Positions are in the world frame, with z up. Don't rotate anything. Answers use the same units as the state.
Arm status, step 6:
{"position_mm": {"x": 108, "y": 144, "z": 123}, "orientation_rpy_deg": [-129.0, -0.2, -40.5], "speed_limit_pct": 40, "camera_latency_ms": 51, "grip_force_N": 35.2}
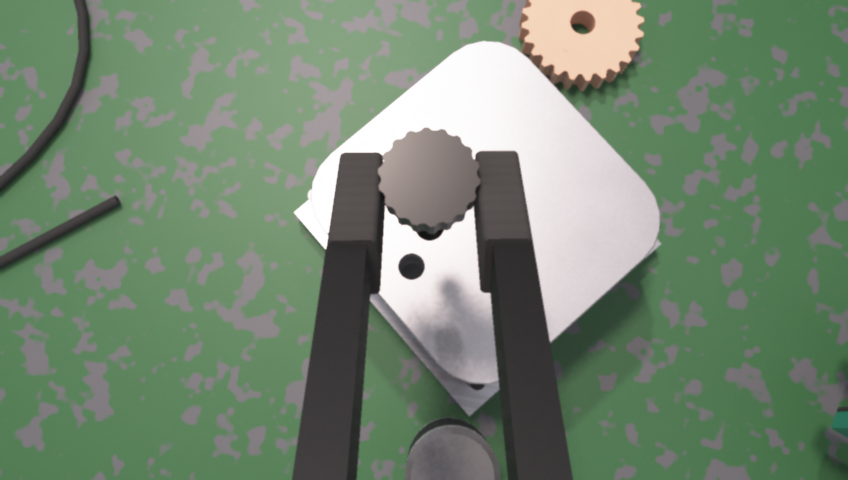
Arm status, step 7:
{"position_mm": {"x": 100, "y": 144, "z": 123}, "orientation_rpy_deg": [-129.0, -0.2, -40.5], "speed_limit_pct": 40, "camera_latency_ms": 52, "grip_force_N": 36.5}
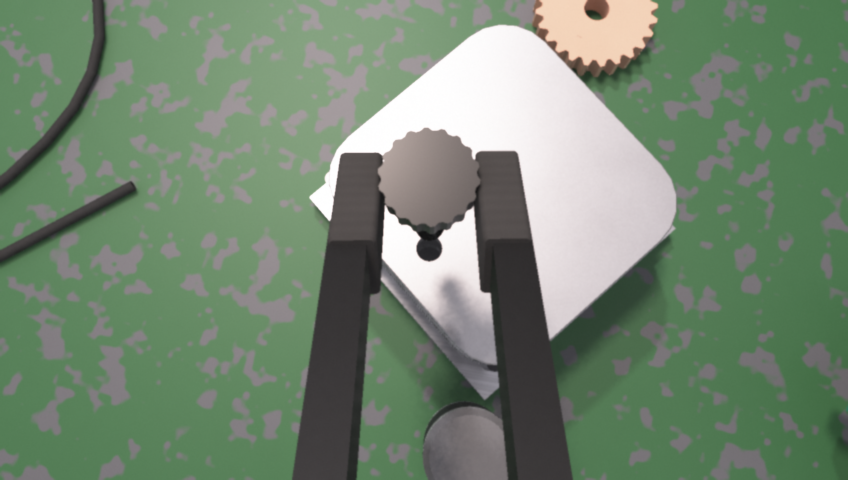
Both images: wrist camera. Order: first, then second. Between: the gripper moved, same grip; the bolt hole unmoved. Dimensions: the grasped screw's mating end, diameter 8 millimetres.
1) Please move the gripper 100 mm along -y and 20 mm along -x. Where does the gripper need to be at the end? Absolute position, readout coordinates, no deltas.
{"x": 80, "y": 44, "z": 123}

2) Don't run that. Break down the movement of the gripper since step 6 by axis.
{"x": -8, "y": 0, "z": 0}
